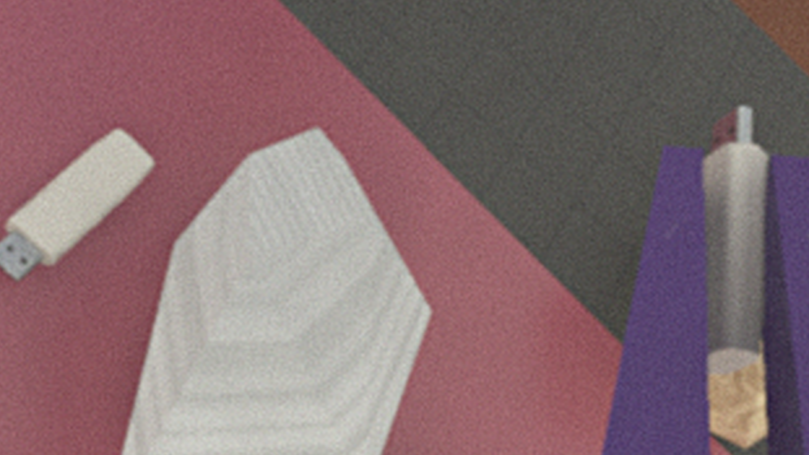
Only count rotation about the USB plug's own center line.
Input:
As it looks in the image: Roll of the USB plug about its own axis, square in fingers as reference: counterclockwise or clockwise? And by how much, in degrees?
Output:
Clockwise, 26.4°
